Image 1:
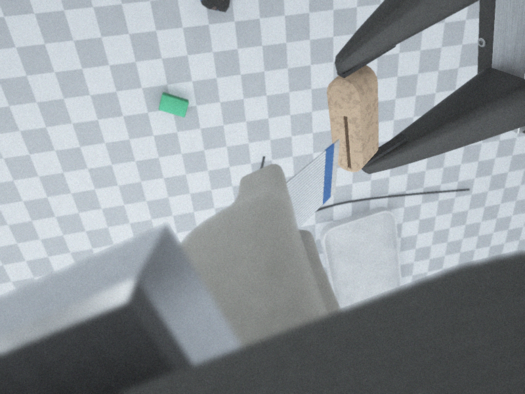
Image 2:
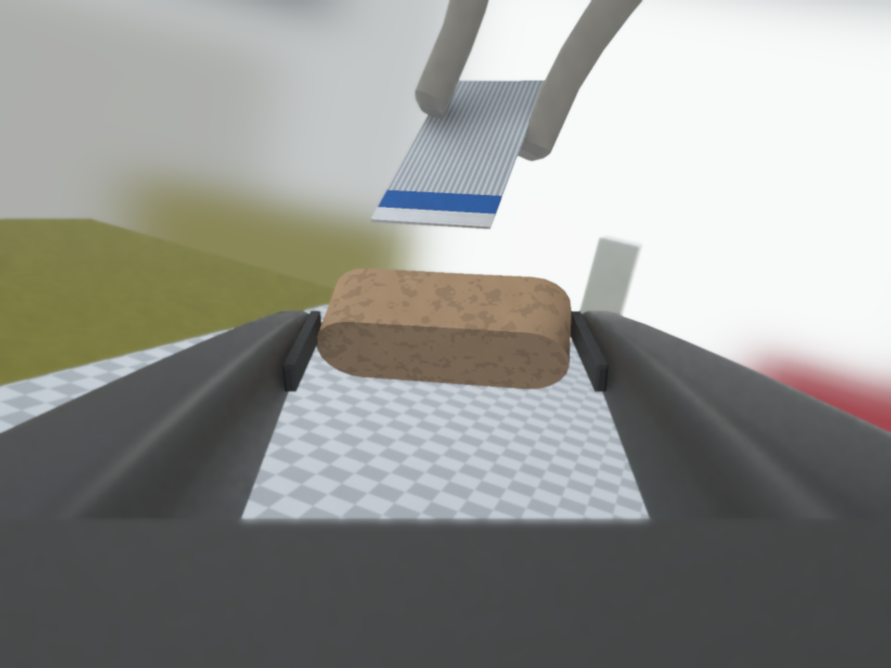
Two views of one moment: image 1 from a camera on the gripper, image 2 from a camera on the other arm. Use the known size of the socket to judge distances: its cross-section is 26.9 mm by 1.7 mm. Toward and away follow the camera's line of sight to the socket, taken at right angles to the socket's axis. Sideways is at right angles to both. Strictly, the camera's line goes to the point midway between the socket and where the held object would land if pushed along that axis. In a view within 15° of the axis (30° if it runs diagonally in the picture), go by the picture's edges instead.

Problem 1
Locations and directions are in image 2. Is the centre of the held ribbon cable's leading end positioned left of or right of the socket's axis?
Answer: Left
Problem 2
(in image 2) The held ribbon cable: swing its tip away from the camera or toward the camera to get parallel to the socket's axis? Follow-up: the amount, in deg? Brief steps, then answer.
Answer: Tip at (429, 224)
50 mm back along its center line: (488, 94)
If it were straight, that would be at (461, 102)
The difference has a component of 15.6 px toward the camera
At about 3.66 px/mm, that's 15.6 / 3.66 = 4.3 mm
Its back end leans asin(4.3 / 50) = 5° that way, so its tip points away from the camera
So: Toward, 5°
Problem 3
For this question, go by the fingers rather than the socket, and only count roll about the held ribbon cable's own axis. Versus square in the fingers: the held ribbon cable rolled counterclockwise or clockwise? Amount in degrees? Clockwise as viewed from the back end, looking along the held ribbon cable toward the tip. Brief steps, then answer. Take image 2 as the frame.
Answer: Across its tip, its midline runs from (372, 220) to (488, 228)
Square in the fingers, that would run from (372, 198) to (485, 250)
So it's rolled about 28° clockwise
So: Clockwise, 28°
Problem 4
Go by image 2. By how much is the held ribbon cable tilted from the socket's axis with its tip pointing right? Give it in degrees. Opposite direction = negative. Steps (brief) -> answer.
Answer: Tip at (429, 224)
50 mm back along its center line: (488, 94)
If it were straight, that would be at (461, 102)
The difference has a component of 24.6 px right
At about 3.98 px/mm, that's 24.6 / 3.98 = 6.2 mm
Its back end leans asin(6.2 / 50) = 7° that way, so its tip points left
So: -7
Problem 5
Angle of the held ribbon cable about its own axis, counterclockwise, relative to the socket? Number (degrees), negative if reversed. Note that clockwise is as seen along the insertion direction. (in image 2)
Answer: -5
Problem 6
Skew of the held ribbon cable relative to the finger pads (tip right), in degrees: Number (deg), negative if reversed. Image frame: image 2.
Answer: -1
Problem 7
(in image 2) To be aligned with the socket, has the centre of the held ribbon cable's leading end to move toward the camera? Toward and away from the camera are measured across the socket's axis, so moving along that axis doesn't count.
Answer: No
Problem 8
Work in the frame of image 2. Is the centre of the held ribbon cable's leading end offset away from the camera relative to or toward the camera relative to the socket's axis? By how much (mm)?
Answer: Toward, 3.6 mm
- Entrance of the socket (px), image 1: (347, 143)
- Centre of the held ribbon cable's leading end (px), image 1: (336, 167)
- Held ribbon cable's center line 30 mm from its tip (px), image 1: (294, 205)
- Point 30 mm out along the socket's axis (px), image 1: (306, 184)
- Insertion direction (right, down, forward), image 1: [0.64, -0.61, 0.47]
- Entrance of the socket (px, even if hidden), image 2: (422, 288)
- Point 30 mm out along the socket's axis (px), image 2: (445, 196)
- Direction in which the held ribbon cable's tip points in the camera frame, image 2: [-0.28, 0.74, -0.61]
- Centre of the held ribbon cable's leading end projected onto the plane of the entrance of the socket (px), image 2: (416, 272)
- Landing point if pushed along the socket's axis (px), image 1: (355, 147)
